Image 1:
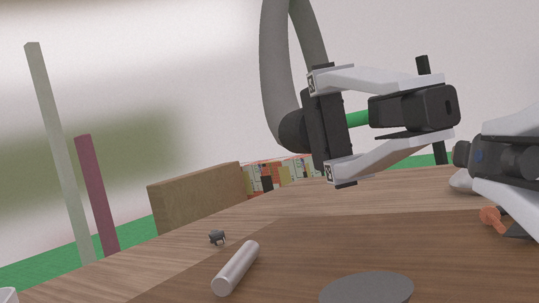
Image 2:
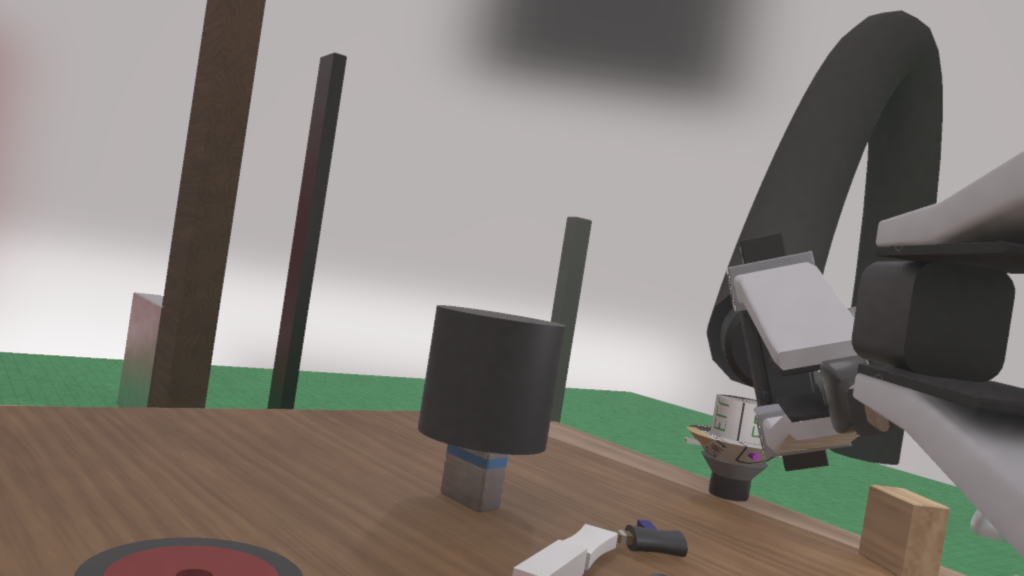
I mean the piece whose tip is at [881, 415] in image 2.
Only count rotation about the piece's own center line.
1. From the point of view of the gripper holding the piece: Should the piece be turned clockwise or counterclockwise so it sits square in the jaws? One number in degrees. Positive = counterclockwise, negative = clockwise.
0

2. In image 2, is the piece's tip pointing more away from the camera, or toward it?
Toward
